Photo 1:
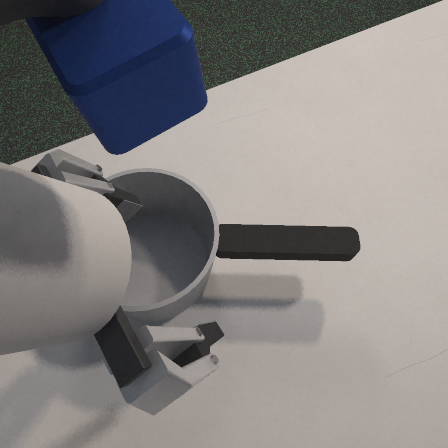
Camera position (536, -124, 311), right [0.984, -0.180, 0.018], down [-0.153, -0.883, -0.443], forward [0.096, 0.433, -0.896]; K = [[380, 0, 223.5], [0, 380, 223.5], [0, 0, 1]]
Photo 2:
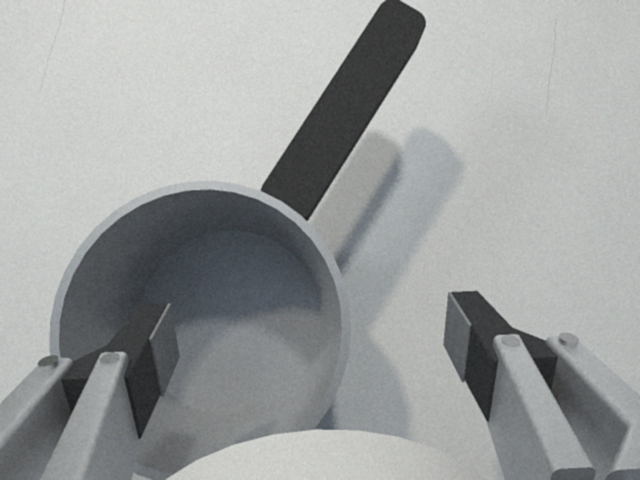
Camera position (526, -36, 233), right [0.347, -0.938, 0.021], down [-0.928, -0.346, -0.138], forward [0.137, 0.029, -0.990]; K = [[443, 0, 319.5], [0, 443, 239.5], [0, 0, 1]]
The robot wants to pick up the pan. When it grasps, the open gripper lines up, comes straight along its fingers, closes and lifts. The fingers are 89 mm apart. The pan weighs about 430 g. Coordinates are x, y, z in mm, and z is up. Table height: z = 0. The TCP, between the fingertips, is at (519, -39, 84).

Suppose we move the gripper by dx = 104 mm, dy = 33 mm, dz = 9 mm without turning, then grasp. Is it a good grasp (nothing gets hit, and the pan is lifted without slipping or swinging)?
No.

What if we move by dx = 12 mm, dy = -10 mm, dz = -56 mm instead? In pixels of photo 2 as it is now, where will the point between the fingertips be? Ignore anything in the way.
(341, 302)
